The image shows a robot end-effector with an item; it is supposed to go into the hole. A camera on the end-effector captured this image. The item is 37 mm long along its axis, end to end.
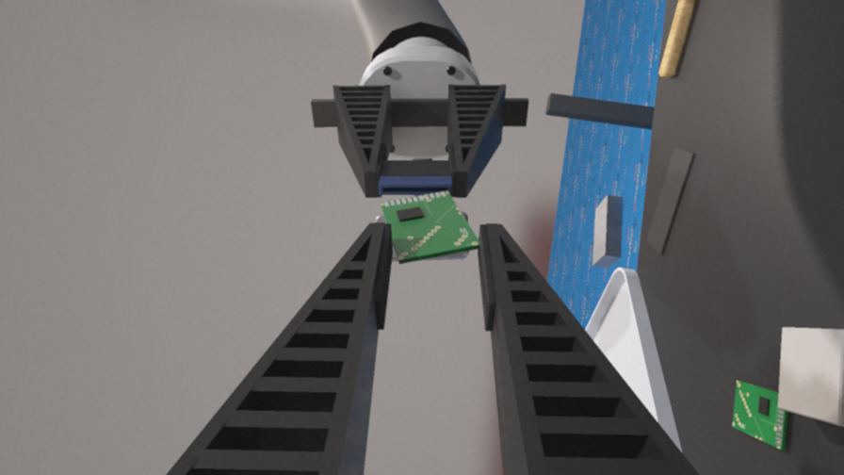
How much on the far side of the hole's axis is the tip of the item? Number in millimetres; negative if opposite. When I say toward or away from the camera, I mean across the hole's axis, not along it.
-2.0

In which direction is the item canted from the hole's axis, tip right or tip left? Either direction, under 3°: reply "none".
Left

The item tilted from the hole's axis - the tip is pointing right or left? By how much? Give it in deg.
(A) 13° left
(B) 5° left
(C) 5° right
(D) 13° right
A

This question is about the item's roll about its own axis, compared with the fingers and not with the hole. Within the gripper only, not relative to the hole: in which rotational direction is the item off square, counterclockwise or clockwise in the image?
Counterclockwise

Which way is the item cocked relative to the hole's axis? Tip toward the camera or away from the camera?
Away

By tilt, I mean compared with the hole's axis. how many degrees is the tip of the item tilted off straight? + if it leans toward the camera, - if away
-2°

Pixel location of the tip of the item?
(414, 198)

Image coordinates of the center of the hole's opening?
(415, 189)

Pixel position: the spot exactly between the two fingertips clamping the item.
(435, 237)

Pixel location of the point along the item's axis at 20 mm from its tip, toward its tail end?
(427, 225)

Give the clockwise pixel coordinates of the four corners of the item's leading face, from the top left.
(380, 202), (447, 190), (447, 194), (380, 206)

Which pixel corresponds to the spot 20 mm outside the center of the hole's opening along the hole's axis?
(413, 216)

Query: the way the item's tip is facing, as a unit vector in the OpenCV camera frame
[-0.22, -0.50, 0.84]

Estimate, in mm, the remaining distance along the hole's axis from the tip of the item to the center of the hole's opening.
10.8 mm

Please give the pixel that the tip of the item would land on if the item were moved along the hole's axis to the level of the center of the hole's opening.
(415, 184)

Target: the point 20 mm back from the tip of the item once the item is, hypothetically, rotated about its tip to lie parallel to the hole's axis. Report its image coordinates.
(412, 227)
